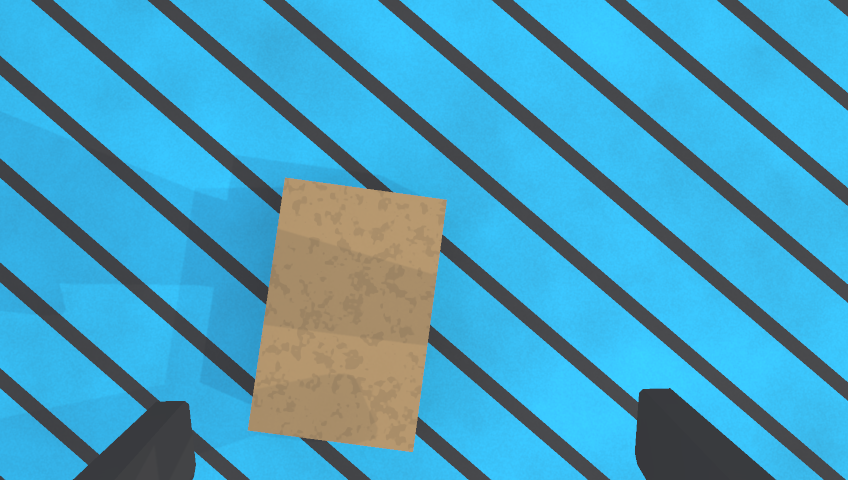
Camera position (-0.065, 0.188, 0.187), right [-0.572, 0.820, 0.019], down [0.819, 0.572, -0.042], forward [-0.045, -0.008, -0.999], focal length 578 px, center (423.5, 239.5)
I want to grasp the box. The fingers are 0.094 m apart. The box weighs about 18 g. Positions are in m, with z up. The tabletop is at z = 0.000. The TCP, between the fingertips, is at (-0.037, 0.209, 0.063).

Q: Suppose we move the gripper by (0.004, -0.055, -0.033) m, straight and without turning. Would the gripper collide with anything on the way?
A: No

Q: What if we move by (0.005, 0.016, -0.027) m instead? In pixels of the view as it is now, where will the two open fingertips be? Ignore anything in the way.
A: (272, 456) and (636, 446)

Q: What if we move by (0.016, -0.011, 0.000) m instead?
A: (103, 466) and (551, 454)

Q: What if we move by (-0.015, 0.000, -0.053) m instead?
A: (289, 340) and (597, 333)

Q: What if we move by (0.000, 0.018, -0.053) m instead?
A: (308, 417) and (618, 409)

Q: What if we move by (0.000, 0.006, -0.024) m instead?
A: (246, 419) and (618, 410)

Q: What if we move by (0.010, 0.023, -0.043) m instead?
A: (294, 465) and (623, 456)

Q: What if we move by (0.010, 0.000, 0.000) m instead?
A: (165, 473) and (611, 460)
